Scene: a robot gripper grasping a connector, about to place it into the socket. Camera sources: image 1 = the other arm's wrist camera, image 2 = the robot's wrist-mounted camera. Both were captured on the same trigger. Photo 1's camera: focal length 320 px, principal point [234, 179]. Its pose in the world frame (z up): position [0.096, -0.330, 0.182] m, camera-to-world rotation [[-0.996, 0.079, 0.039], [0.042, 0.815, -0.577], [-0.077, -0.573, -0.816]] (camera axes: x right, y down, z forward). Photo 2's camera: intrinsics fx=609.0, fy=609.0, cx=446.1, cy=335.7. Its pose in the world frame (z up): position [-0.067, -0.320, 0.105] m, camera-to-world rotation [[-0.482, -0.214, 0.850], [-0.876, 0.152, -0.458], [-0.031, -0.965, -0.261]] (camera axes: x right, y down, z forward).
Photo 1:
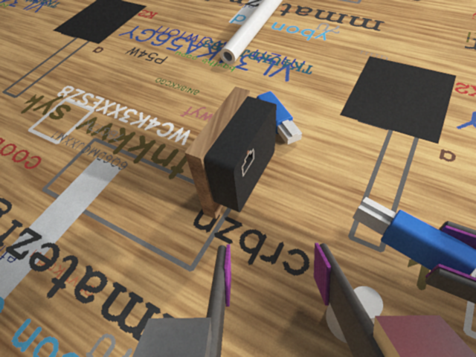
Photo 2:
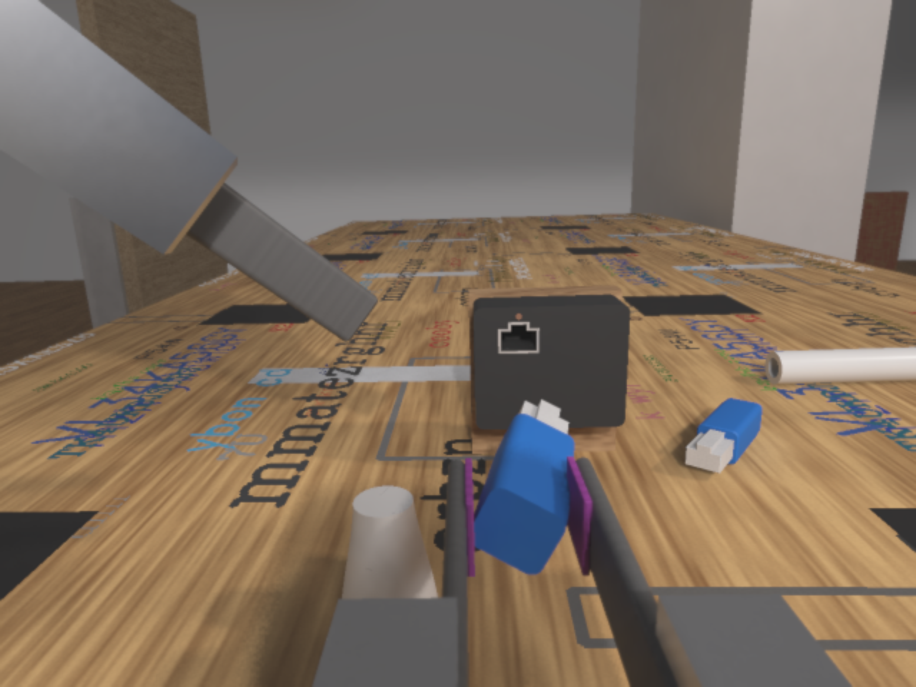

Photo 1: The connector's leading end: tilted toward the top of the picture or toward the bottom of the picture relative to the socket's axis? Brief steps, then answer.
Leading end at [359, 207]
30 mm back along its center line: [422, 243]
If it were straight, that would be at [426, 232]
The difference has a component of 11.1 px toward the bottom of the picture
At about 2.26 px/mm, that's 11.1 / 2.26 = 4.9 mm
Its rear end leans asin(4.9 / 30) = 9° that way, so its leading end points toward the top of the picture
Answer: Up
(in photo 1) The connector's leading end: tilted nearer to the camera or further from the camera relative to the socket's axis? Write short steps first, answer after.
If it were straight, the connector would be seen about 93° from end-on
It's seen about 85° from end-on
Its rear end leans 93 - 85 = 8° nearer to the camera, so its leading end points further from the camera
Answer: Further
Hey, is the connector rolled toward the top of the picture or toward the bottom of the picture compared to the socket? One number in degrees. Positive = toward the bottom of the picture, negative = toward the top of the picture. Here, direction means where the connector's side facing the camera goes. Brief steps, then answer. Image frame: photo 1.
Across its leading end, its midline runs from [355, 214] to [362, 200]
Matched to the socket, that would run from [357, 212] to [361, 202]
So it's rolled about 25° toward the top of the picture
Answer: -25
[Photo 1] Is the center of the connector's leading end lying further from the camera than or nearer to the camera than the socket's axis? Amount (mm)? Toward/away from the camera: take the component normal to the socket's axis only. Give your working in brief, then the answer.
Photo 1: leading end at [359, 207], socket at [248, 162]
Photo 2: leading end at [540, 422], socket at [518, 341]
Let g be the gap along the axis, d the offset away from photo 1's camera, and s the offset downward in photo 1
s ≈ 2.2 mm
In photo 1 it looks 57.2 mm out along the axis: 0.95 g + 0.3 d = 57.2
In photo 2 it looks 20.5 mm out along the axis: 0.28 g + 0.92 d + 0.27 s = 20.5
Solving: g = 59.1 mm, d = 3.7 mm
Answer: 3.7 mm further
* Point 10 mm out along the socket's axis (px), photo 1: [265, 168]
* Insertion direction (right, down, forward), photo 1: [-0.88, -0.34, 0.32]
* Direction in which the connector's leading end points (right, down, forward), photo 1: [-0.77, -0.48, 0.43]
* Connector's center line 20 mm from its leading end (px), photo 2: [532, 458]
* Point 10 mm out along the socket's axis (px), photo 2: [521, 349]
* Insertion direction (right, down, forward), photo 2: [0.02, -0.26, 0.96]
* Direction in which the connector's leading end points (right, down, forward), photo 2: [0.23, -0.25, 0.94]
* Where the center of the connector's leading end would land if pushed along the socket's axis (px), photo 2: [519, 352]
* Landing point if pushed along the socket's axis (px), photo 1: [248, 167]
